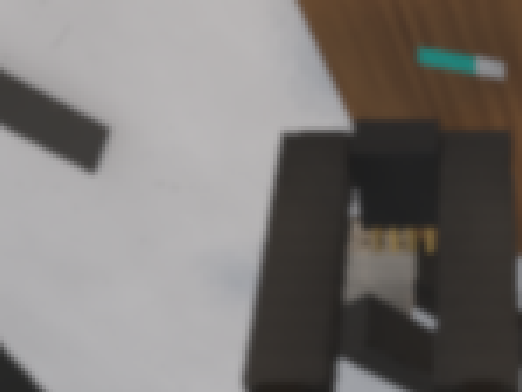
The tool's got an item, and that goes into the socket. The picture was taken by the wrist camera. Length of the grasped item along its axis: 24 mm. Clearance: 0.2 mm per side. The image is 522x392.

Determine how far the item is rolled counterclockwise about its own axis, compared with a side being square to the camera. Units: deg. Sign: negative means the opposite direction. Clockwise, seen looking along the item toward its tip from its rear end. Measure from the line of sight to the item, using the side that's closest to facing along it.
-6
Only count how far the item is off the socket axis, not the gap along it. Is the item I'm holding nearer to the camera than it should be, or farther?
It's nearer than it should be.
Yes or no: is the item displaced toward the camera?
Yes
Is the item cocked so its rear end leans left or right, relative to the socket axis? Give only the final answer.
left
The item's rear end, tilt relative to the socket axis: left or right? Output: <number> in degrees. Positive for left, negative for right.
4
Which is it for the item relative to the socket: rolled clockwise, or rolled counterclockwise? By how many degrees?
0 deg
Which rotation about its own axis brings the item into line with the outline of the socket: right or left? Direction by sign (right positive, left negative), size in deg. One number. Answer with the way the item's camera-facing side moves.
0
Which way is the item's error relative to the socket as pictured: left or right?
Right
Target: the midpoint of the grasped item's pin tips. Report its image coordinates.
[404, 243]
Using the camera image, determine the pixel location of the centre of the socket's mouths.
[375, 235]
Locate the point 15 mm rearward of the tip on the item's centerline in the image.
[398, 177]
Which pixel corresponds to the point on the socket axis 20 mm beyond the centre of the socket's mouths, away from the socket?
[373, 144]
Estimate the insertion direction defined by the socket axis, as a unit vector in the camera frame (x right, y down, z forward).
[-0.05, 0.61, 0.79]
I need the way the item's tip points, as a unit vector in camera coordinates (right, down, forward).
[0.02, 0.61, 0.79]
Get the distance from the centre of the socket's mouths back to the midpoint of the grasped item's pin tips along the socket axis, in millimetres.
0.4
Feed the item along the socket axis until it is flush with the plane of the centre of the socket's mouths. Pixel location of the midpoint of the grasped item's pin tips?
[404, 245]
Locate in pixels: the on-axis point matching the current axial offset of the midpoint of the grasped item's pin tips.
[375, 233]
